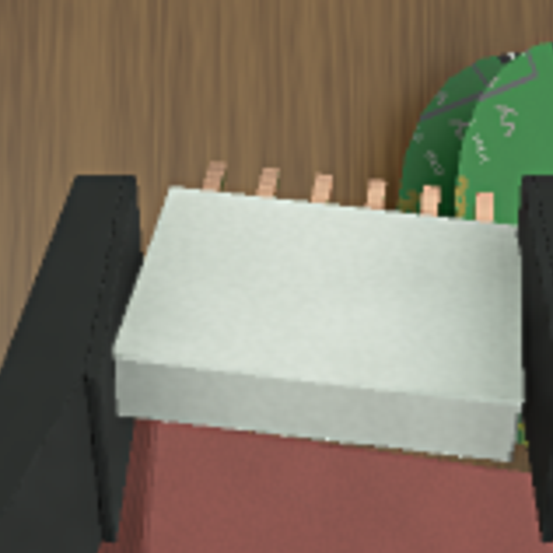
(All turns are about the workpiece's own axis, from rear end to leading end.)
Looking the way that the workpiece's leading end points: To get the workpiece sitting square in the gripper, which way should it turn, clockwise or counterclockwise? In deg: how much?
counterclockwise, 4°
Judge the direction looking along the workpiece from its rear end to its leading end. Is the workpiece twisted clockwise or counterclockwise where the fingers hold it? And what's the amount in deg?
clockwise, 4°
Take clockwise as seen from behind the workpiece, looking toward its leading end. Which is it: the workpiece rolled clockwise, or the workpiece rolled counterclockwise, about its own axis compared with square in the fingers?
clockwise
